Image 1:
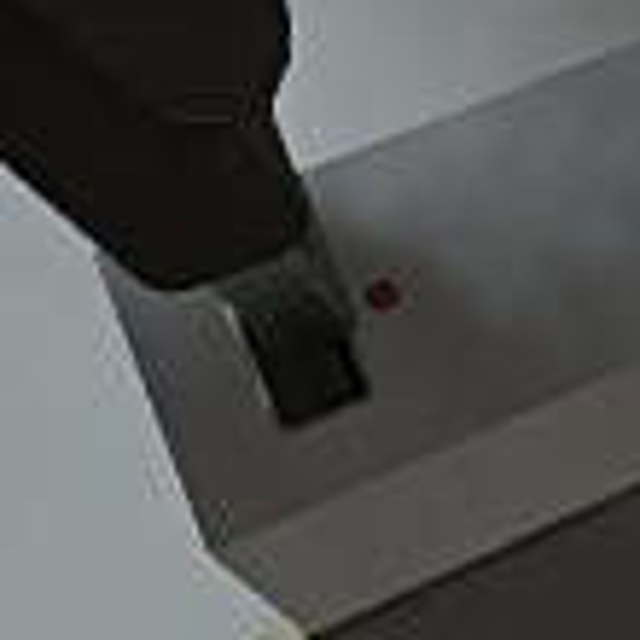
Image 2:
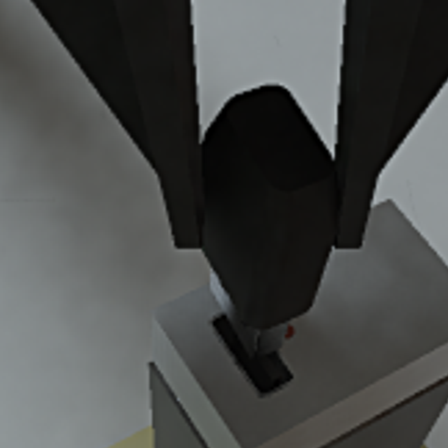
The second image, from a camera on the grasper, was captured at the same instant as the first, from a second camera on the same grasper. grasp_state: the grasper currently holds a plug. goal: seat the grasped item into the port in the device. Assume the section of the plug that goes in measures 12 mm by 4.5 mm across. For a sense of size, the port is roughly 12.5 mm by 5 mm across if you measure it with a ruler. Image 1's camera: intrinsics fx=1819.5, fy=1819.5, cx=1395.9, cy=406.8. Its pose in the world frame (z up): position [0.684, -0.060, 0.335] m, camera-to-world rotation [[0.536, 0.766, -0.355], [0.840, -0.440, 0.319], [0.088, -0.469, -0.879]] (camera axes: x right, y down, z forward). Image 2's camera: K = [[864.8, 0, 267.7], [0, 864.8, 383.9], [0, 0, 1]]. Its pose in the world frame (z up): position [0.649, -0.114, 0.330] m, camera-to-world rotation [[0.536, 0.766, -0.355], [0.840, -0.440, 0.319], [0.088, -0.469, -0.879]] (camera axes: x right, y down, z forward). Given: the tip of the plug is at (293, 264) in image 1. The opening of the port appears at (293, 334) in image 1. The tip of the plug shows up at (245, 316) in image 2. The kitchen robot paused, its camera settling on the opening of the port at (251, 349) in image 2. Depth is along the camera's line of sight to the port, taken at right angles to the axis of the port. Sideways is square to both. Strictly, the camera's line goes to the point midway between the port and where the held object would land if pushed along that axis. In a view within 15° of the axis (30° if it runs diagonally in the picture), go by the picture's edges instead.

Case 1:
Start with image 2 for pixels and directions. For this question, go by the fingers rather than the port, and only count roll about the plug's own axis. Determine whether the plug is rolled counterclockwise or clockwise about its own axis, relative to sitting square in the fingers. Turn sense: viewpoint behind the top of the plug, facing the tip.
Counterclockwise
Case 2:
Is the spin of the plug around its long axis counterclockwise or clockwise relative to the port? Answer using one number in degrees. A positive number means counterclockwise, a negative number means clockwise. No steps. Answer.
-4
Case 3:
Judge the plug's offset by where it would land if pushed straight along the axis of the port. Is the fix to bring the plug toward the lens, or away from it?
Toward the lens, 4.4 mm.
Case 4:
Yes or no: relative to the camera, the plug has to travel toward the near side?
Yes
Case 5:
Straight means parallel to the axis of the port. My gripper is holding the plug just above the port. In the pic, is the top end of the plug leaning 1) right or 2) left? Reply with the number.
1
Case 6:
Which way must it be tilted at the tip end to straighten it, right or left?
right
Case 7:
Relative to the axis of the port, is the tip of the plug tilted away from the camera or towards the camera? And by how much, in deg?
Away, 5°
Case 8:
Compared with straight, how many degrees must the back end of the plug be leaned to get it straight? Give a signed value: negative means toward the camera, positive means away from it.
+5°
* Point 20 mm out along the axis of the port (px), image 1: (118, 135)
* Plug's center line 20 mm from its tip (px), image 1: (120, 84)
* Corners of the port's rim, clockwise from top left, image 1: (218, 274), (302, 241), (370, 394), (283, 431)
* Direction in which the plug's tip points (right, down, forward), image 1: [-0.11, 0.39, 0.91]
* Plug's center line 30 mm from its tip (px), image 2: (272, 174)
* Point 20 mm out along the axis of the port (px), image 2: (265, 255)
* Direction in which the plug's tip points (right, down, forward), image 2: [-0.11, 0.39, 0.91]
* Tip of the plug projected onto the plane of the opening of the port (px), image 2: (245, 319)
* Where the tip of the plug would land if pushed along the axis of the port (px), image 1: (298, 270)
